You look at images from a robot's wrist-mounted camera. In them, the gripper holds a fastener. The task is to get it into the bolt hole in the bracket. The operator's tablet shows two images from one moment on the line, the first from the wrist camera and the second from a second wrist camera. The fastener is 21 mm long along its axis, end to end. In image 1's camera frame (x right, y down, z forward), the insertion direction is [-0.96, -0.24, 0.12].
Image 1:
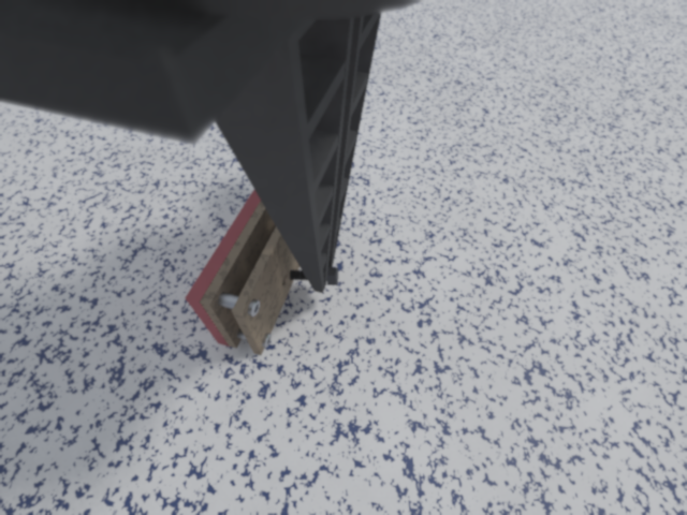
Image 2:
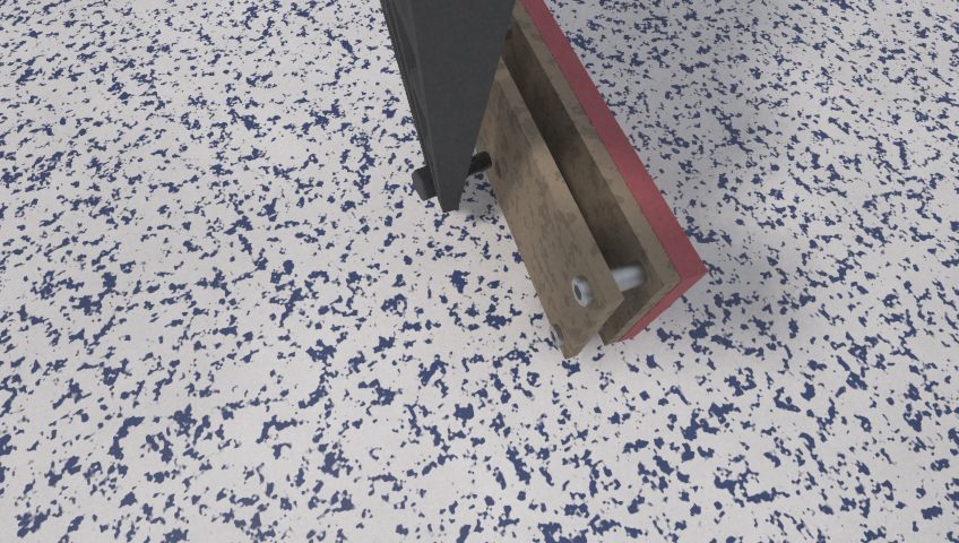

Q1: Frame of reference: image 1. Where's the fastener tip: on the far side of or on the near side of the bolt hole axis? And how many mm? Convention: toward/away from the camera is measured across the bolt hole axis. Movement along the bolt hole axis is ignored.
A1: Near side, 5 mm
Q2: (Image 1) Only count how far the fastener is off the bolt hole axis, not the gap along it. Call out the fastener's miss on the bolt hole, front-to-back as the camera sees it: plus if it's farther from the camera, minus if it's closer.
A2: -5 mm
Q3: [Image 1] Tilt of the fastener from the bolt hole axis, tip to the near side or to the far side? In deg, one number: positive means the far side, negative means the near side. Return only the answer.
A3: 0
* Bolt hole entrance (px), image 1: [285, 279]
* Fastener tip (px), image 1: [290, 274]
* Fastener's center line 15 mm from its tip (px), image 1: [324, 276]
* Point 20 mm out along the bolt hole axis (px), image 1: [327, 291]
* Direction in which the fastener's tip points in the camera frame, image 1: [-1.00, -0.03, 0.09]
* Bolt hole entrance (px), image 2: [497, 168]
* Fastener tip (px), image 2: [487, 159]
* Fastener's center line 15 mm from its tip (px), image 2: [438, 178]
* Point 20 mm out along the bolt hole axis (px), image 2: [428, 187]
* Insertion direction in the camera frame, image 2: [0.95, -0.29, 0.14]
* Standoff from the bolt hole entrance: 3 mm
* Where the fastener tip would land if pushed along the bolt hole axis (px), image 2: [498, 156]
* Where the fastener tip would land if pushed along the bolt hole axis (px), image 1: [284, 273]
